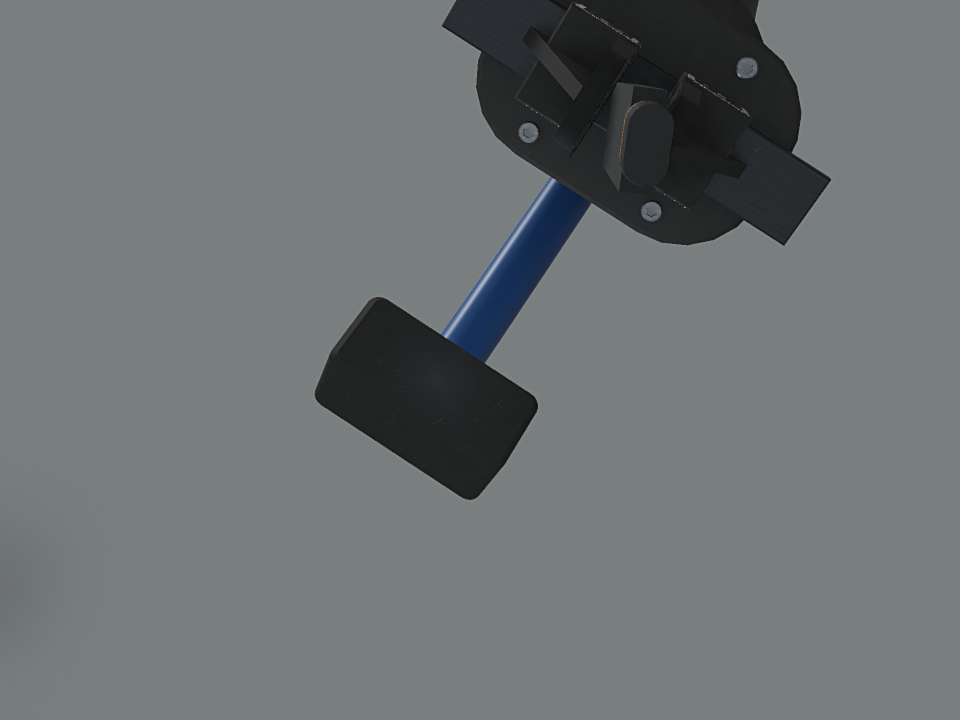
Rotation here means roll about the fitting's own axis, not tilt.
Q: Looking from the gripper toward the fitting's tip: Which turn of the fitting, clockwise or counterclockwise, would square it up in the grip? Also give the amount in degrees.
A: 25 degrees counterclockwise

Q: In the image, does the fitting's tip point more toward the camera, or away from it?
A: toward

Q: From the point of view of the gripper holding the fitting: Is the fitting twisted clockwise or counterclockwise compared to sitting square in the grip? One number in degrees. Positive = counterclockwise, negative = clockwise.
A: -25

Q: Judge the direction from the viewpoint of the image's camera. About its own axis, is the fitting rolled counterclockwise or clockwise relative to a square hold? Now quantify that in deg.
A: 25 degrees counterclockwise
